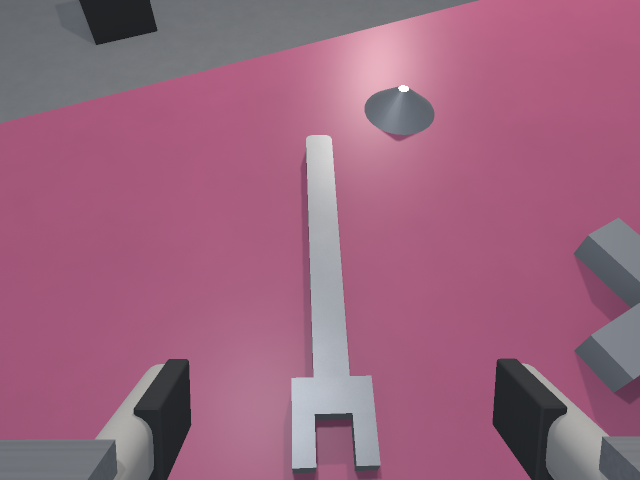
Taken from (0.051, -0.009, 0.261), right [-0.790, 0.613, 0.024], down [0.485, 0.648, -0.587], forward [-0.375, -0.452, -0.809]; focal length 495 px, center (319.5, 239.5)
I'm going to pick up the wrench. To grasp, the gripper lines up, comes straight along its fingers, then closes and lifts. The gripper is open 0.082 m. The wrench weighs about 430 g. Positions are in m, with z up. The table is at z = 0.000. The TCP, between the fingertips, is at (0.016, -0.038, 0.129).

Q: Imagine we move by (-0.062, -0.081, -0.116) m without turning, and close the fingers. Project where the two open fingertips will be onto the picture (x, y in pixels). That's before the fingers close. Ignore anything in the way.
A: (254, 286) and (395, 286)

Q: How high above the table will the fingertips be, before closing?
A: 0.013 m

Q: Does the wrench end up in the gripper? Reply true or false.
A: true
